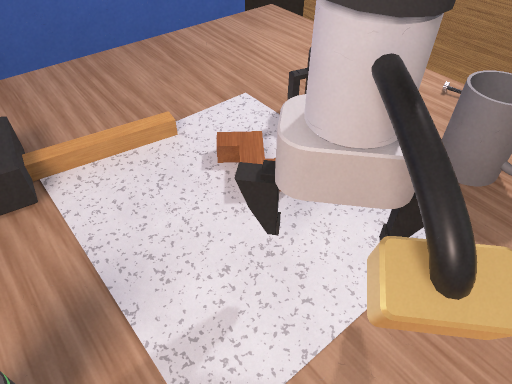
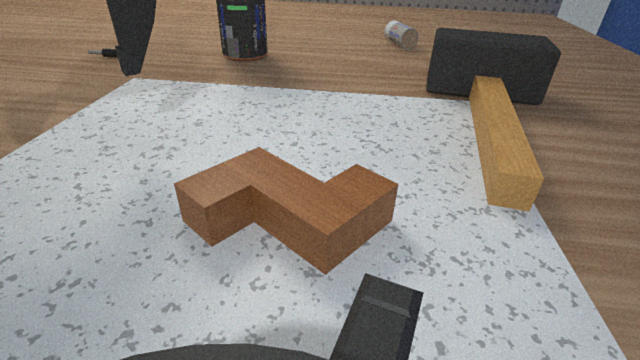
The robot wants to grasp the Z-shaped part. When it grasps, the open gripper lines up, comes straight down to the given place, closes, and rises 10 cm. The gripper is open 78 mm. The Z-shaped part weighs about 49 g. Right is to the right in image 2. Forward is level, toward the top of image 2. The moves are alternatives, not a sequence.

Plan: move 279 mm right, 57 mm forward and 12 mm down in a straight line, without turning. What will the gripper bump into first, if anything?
Nothing

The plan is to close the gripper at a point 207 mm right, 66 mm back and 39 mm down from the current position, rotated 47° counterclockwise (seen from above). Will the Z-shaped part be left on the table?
Yes

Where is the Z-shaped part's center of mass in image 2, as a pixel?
[288, 202]

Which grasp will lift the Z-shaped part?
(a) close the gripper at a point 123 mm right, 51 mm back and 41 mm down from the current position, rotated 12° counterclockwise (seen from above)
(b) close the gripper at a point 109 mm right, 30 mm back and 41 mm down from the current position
(a)

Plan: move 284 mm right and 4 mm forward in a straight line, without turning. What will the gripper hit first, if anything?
Nothing

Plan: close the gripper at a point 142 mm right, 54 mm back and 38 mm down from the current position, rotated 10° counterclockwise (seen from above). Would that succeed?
Yes.

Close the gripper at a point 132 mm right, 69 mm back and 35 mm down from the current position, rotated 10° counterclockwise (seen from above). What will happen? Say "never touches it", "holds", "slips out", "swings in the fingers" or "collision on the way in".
holds

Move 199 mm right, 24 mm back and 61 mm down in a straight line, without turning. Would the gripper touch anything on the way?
Yes.

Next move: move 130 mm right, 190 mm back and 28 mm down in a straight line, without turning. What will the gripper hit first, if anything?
The mug

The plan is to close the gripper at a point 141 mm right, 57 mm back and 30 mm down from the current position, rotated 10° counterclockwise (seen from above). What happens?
It's held firmly, and lifts cleanly.

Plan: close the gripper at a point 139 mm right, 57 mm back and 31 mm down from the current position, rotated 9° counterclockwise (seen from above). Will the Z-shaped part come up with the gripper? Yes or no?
Yes

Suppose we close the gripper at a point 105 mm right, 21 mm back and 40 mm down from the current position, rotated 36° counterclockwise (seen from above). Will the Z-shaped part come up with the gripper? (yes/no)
no

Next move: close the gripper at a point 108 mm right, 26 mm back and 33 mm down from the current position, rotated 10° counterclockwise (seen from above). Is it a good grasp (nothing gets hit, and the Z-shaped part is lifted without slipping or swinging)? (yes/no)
no
